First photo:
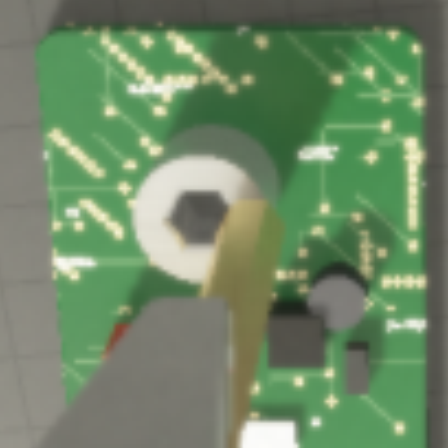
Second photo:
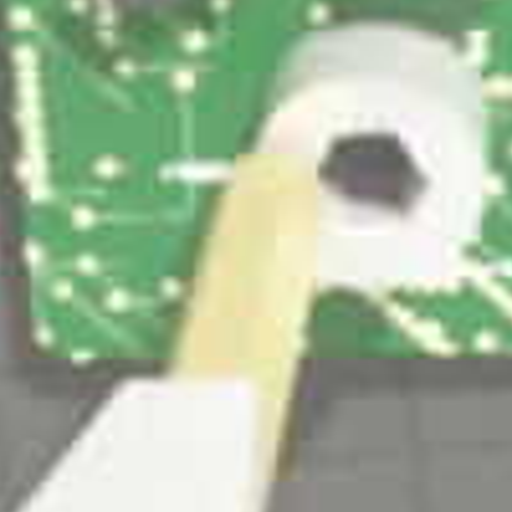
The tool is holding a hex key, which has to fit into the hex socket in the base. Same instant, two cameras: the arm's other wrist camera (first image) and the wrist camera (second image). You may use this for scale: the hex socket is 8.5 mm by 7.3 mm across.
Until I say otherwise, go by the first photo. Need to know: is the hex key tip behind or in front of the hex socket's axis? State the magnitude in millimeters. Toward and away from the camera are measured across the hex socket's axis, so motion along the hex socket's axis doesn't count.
In front, 2.2 mm

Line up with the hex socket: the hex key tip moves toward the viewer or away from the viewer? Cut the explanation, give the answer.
Away

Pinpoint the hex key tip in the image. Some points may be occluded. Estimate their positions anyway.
(252, 225)

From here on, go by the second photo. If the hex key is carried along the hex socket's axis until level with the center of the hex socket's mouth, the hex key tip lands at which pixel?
(276, 186)

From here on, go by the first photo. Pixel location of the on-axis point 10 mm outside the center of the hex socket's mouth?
(188, 255)

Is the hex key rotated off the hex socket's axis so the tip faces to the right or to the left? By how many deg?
Left, 1 degree

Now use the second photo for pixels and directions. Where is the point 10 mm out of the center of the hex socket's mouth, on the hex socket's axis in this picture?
(357, 253)

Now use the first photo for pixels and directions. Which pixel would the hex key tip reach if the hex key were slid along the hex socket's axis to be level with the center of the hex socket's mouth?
(254, 219)

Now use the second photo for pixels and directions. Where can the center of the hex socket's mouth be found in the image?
(367, 184)

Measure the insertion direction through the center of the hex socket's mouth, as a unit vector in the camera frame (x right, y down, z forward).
[-0.04, -0.39, 0.92]

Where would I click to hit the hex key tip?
(273, 197)

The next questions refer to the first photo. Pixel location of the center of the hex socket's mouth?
(201, 220)

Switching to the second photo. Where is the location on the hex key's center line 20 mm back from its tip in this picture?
(235, 346)

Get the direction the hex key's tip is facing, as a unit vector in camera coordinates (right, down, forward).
[-0.02, -0.39, 0.92]

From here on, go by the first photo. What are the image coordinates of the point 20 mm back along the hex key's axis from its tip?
(234, 300)

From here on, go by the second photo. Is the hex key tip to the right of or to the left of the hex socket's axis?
Left
